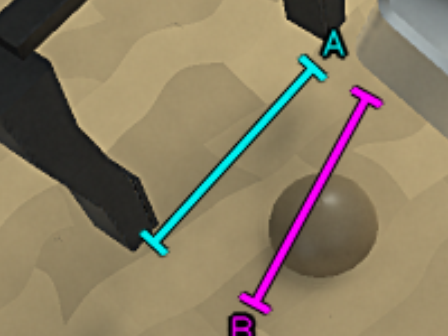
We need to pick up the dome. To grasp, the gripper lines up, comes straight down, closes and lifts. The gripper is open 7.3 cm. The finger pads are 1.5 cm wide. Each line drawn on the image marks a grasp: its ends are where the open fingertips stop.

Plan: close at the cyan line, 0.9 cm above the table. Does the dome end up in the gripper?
No.
